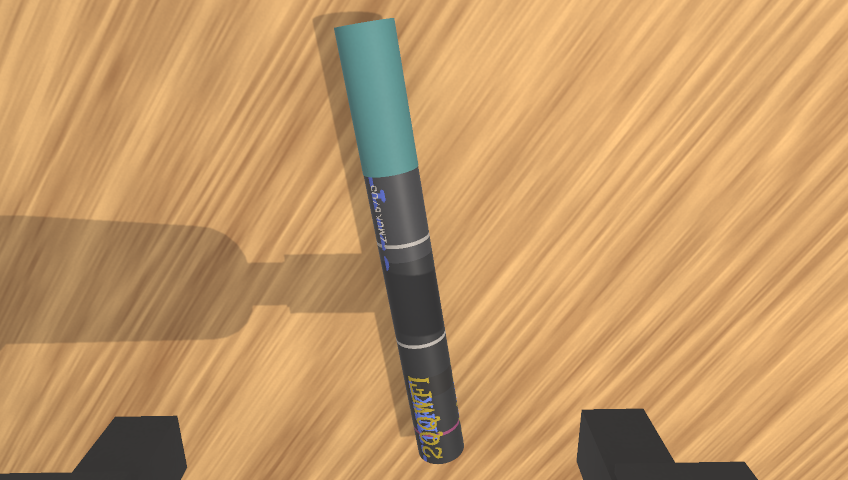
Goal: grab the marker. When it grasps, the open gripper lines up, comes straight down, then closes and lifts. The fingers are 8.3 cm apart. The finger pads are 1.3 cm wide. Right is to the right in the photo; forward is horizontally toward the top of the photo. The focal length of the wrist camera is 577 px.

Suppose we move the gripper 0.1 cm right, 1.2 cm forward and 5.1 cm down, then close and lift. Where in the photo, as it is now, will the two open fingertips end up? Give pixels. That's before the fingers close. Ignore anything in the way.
(250, 284) and (538, 279)

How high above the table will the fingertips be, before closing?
2.0 cm

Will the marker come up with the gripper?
No.

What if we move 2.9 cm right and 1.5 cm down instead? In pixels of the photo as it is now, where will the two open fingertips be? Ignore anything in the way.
(331, 394) and (682, 389)

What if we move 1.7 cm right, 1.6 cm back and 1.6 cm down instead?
(288, 444) and (623, 439)

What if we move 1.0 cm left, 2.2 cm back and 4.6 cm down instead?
(221, 393) and (497, 389)
